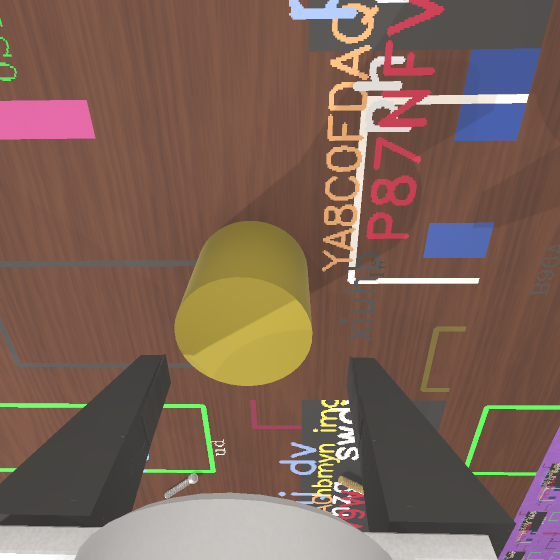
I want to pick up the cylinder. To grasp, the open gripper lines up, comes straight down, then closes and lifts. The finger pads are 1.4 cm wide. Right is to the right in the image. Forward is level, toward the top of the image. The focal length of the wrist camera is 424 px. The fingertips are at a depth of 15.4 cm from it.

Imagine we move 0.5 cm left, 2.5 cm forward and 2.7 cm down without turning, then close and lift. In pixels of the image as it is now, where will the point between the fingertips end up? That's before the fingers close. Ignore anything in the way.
[246, 271]

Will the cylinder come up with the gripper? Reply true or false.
true
